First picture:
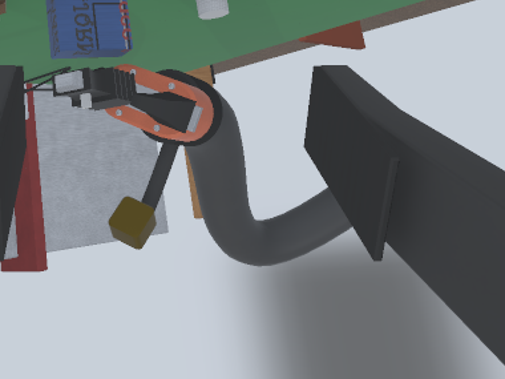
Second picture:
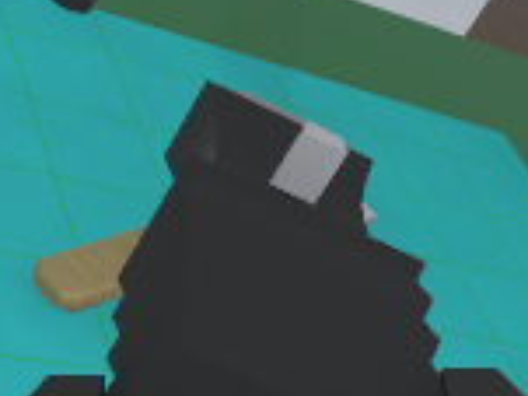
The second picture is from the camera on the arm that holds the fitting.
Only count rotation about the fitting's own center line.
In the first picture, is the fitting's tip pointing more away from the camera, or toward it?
toward
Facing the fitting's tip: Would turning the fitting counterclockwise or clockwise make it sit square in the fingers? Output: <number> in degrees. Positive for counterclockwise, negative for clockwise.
-28.9
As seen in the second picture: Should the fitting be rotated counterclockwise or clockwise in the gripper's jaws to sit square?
counterclockwise
